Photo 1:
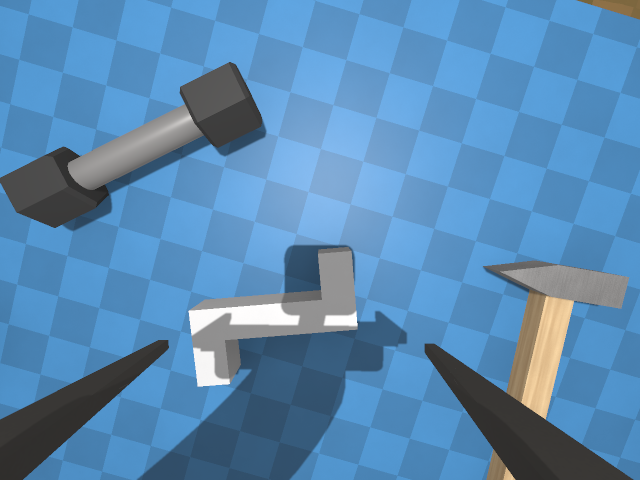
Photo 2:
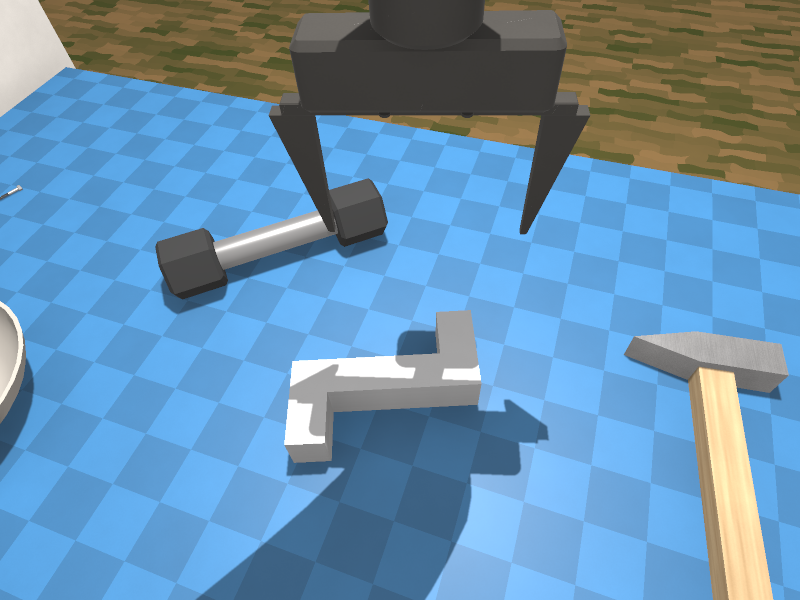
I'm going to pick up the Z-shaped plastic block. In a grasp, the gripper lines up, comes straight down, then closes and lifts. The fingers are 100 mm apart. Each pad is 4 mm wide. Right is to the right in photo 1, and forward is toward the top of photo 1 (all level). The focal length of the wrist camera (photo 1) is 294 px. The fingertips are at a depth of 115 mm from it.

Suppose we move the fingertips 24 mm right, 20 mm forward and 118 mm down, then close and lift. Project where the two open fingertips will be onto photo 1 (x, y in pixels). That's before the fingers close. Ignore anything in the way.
(276, 255) and (403, 256)

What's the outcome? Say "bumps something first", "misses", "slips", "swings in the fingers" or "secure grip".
secure grip

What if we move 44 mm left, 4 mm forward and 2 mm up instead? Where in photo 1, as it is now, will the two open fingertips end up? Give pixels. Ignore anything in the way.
(51, 335) and (310, 338)

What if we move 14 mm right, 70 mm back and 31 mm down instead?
(232, 450) and (428, 453)

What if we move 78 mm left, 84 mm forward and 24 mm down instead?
(18, 140) and (238, 141)

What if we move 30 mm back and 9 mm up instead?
(158, 434) and (431, 439)

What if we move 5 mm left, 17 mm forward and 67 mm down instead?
(217, 270) and (379, 272)

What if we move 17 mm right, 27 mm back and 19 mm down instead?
(228, 383) and (444, 386)

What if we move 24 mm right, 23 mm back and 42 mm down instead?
(255, 351) and (441, 354)

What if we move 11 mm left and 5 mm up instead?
(134, 349) and (400, 352)
